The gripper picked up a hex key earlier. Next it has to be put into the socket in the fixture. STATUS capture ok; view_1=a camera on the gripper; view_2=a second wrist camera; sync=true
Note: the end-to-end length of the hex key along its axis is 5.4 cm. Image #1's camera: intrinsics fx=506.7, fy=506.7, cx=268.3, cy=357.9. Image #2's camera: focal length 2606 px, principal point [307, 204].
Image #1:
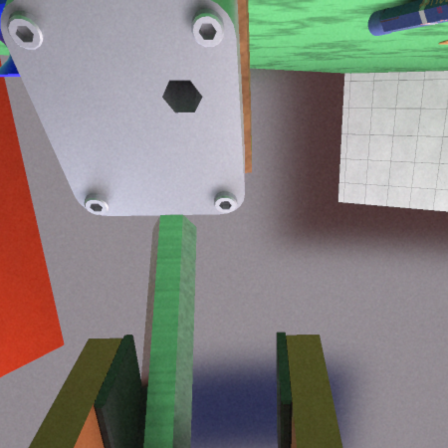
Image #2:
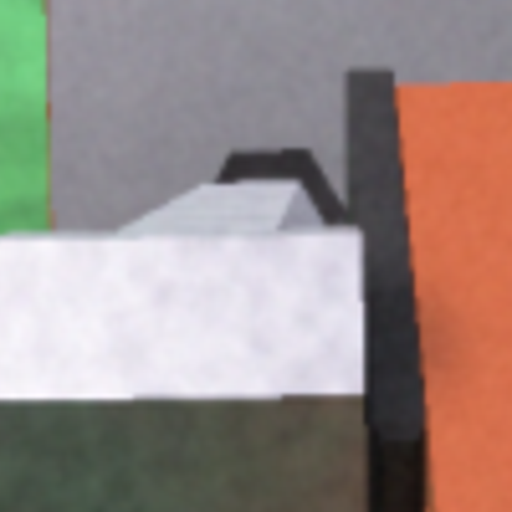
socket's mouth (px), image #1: [182, 96]
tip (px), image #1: [174, 226]
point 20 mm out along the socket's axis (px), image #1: [176, 158]
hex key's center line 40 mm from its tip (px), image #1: [164, 424]
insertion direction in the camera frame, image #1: [-0.02, -0.88, 0.47]
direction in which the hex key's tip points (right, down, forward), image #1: [-0.04, -0.89, 0.45]
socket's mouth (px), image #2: [271, 217]
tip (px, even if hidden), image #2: [253, 264]
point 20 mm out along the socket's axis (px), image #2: [270, 240]
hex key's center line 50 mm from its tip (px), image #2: [195, 378]
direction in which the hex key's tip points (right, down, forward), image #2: [0.01, -0.03, 1.00]
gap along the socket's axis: 38.2 mm
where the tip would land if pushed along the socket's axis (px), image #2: [259, 214]
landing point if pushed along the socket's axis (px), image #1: [185, 97]
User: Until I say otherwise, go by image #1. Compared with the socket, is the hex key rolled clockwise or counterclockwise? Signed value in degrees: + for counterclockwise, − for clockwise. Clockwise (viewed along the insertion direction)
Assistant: 0
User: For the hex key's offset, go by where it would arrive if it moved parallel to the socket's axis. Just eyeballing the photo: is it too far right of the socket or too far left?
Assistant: It's too far right.
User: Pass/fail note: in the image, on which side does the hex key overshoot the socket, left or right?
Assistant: Right
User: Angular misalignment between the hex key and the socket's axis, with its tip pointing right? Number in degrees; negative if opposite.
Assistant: -1
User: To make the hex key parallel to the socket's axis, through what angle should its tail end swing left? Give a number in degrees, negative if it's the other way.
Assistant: +1
